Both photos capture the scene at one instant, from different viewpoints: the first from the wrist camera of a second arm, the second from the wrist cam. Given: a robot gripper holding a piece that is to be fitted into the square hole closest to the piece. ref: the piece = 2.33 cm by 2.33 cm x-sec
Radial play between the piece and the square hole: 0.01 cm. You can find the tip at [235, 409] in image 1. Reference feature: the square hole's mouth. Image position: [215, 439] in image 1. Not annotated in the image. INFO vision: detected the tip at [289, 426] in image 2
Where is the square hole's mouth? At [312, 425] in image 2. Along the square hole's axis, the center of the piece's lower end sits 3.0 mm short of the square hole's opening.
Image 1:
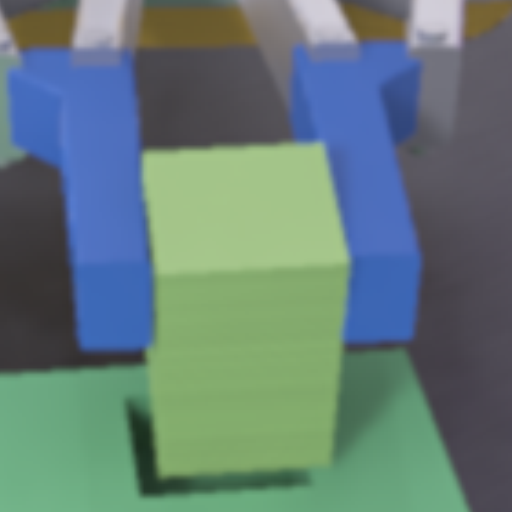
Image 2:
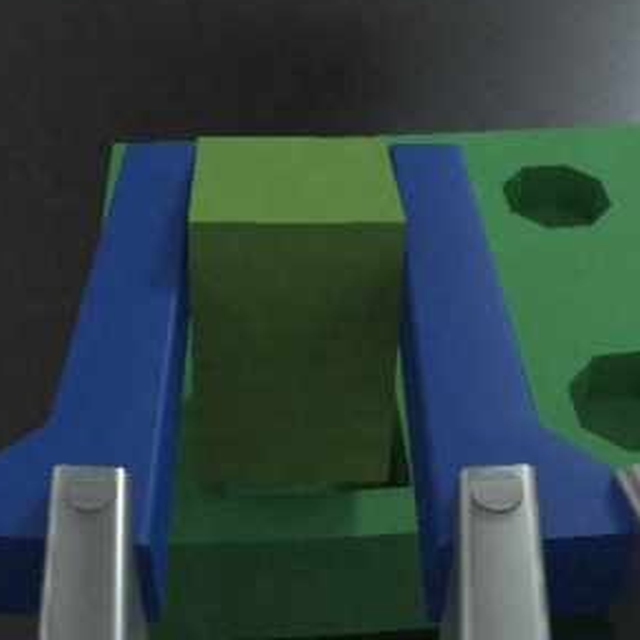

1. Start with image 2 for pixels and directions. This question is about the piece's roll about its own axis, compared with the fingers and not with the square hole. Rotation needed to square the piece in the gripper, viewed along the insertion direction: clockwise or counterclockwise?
Clockwise
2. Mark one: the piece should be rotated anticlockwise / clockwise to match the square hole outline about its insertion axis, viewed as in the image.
anticlockwise
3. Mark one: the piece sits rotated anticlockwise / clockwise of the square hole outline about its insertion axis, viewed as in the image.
clockwise
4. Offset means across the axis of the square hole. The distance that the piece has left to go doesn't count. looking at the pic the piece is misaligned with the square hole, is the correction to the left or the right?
to the right
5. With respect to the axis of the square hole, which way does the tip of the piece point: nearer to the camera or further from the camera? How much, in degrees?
Nearer, 10°
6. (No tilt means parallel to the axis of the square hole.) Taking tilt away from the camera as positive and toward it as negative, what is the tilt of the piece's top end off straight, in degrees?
+10°
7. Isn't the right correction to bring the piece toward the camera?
No
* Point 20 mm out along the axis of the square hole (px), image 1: [217, 318]
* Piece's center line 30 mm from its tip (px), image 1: [241, 244]
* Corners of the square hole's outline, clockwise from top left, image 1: [123, 396], [284, 386], [313, 485], [139, 498]
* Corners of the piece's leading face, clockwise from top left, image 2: [203, 375], [371, 375], [387, 481], [195, 482]
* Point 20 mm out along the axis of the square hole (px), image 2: [314, 316]
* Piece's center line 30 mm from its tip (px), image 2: [293, 224]
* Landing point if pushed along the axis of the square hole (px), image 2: [289, 441]
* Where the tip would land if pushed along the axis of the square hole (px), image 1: [235, 426]
